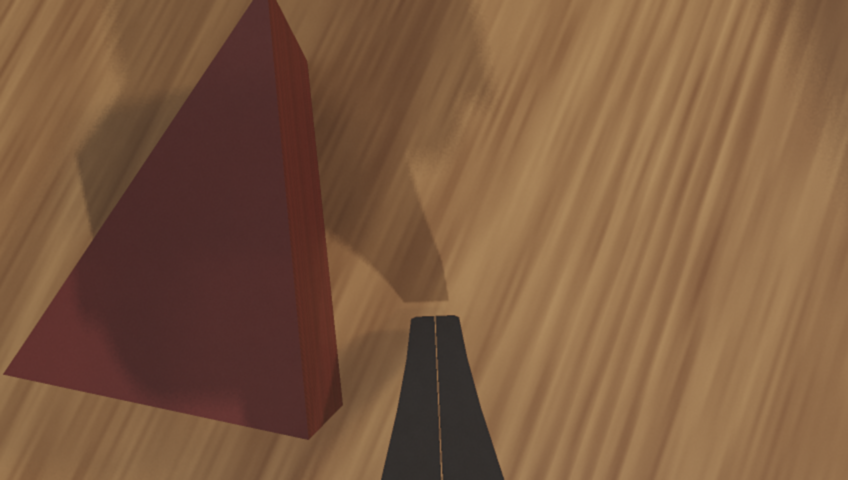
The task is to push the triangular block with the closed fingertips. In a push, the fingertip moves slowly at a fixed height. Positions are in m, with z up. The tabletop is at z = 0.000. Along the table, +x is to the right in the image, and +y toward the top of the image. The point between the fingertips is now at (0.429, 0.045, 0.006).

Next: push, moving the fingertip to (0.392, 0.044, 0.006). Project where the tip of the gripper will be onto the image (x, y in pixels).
(276, 329)

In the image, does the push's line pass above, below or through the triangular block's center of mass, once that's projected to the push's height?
Below it

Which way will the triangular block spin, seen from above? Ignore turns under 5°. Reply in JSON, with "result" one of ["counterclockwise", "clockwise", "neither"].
{"result": "clockwise"}
